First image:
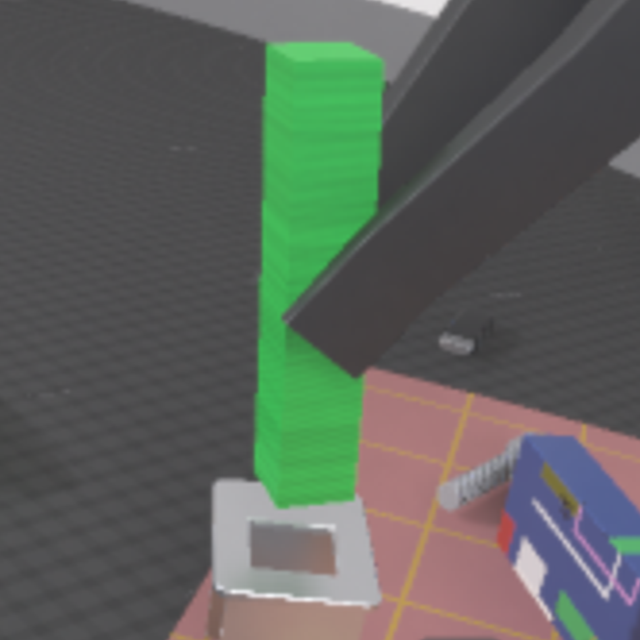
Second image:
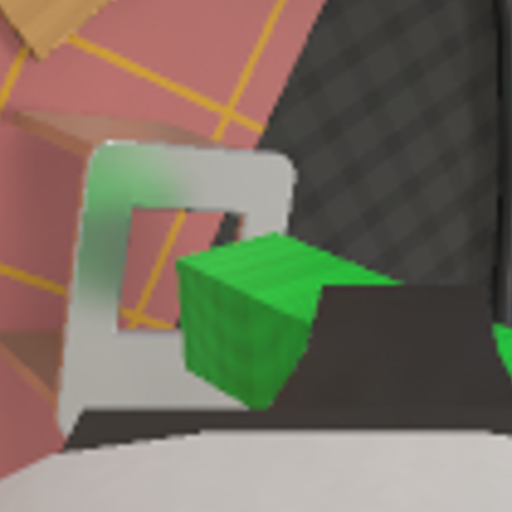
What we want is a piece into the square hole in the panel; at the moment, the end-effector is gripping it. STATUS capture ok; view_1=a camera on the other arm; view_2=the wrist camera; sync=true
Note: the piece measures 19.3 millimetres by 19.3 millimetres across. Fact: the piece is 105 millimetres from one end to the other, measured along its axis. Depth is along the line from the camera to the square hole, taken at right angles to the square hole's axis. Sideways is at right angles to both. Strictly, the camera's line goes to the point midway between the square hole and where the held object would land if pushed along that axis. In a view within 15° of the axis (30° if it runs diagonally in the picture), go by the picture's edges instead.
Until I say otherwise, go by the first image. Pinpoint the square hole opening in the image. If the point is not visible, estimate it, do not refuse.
[293, 546]
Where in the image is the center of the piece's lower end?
[303, 485]
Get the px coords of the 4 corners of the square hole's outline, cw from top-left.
[248, 518], [333, 527], [340, 575], [250, 566]
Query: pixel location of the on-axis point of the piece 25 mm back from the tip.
[309, 392]
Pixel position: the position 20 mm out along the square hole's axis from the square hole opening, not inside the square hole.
[305, 477]
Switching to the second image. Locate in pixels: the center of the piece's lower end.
[230, 299]
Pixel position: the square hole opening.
[182, 272]
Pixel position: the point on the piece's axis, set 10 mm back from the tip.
[264, 317]
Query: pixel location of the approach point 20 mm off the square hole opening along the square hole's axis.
[236, 303]
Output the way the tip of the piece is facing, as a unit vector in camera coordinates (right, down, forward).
[-0.66, -0.34, 0.67]
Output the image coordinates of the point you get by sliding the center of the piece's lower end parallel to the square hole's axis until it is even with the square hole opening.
[183, 272]
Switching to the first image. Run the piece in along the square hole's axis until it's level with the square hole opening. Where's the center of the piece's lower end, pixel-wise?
[292, 546]
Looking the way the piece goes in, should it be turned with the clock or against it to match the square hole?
With it
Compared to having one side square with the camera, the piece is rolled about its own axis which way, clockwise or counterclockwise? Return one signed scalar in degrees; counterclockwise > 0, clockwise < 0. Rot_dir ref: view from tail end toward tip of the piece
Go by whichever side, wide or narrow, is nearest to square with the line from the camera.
20
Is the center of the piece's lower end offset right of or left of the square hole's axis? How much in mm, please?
0 mm
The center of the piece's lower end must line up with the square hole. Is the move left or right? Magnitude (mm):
0 mm
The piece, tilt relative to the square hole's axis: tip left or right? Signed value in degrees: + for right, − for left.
5
